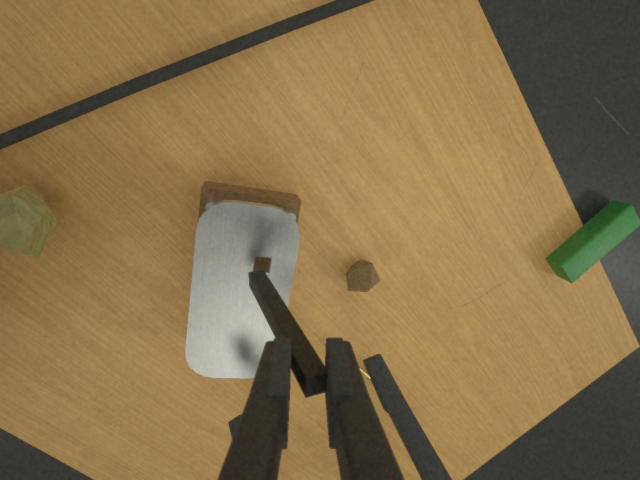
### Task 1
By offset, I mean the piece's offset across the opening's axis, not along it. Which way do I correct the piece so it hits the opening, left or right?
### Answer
right

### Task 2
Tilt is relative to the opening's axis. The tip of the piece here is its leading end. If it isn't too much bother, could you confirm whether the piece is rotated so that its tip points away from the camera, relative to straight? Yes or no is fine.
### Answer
No

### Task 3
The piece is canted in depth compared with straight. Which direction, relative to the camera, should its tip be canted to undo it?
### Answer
Away from the camera

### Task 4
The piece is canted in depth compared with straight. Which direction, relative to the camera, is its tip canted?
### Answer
Toward the camera

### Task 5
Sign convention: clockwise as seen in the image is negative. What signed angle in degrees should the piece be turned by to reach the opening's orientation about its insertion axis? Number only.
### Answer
-9

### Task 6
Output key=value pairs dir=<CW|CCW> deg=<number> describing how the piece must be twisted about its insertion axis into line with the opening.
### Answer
dir=CW deg=9

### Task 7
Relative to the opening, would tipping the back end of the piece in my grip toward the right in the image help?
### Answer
No

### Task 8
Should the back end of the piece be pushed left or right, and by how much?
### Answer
Left, 11°

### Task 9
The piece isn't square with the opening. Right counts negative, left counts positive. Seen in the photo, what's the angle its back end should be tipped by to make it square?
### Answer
11°

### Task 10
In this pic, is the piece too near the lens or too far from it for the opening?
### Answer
Too far

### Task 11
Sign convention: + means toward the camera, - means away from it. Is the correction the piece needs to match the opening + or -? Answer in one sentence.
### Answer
The correction is +.

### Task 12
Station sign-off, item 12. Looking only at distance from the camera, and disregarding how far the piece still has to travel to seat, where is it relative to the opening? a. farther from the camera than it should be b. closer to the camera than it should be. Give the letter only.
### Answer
a
